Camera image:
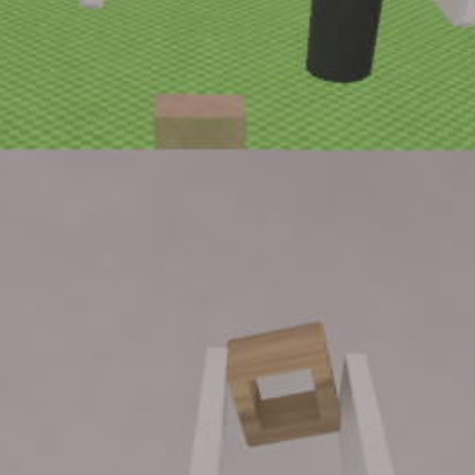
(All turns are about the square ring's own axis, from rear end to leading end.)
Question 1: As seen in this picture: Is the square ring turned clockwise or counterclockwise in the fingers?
counterclockwise
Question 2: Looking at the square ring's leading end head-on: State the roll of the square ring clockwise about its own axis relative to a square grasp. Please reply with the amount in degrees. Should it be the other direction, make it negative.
+16
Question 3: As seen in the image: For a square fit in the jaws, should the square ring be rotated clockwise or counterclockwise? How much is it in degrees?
clockwise, 16 degrees
